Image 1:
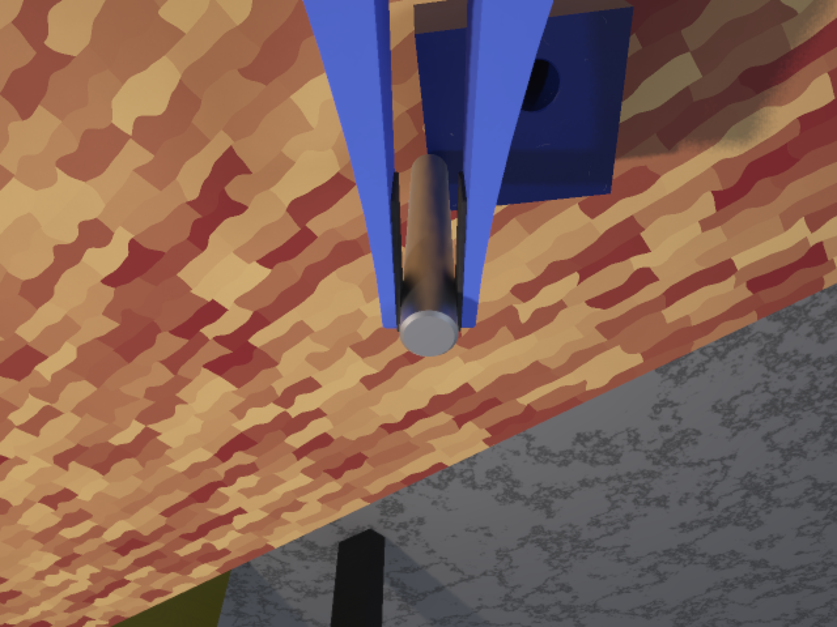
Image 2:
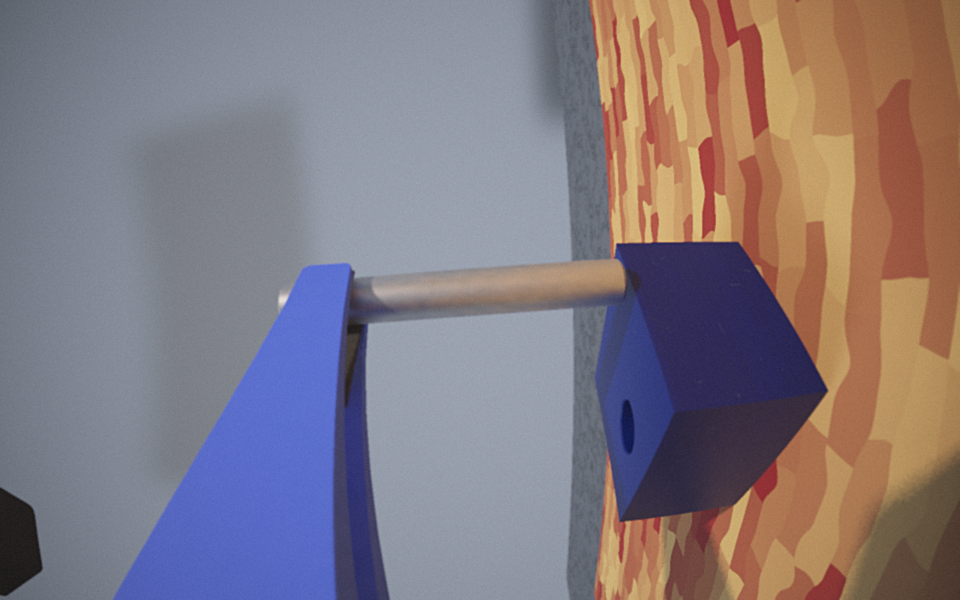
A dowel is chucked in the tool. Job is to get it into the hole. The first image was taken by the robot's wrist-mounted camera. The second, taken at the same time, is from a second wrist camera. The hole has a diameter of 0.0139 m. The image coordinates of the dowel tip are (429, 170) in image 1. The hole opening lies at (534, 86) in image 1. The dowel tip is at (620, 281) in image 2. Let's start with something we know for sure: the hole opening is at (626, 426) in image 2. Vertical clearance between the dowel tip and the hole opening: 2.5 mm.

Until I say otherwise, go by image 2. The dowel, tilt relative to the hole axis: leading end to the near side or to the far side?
far side
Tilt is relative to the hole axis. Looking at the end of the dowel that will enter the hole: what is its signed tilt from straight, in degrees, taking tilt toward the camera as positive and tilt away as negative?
-3.5°
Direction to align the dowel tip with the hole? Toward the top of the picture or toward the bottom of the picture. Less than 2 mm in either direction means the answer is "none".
down
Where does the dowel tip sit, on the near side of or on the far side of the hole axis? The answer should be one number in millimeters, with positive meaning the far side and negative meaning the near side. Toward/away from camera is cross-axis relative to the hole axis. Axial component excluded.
-10.7
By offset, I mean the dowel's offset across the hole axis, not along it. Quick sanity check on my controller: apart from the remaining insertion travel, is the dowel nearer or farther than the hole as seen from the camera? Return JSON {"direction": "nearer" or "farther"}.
{"direction": "nearer"}
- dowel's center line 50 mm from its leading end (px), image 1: (429, 255)
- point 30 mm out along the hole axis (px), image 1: (556, 128)
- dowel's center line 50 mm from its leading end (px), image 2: (404, 297)
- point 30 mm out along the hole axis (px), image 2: (509, 434)
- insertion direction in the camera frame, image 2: [1.00, -0.05, -0.07]
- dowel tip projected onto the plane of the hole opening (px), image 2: (630, 281)
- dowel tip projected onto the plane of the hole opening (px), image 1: (429, 166)
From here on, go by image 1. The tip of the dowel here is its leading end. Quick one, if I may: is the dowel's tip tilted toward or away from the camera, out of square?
Away
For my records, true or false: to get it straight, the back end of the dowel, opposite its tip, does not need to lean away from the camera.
False
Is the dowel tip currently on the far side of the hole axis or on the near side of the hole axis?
far side
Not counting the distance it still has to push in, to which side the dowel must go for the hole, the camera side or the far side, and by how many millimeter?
To the camera side, 13.3 mm.
